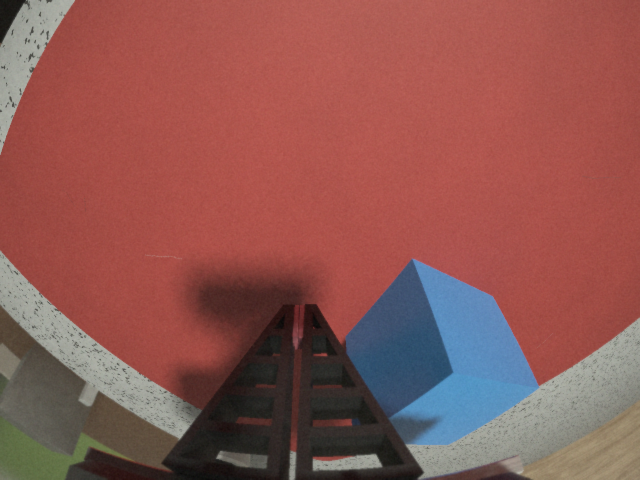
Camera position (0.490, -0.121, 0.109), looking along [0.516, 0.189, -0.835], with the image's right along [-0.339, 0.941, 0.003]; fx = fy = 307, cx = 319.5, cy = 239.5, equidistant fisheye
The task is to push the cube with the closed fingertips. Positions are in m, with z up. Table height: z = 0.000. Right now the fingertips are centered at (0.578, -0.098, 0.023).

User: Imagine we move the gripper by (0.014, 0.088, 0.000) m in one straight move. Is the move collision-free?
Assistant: No
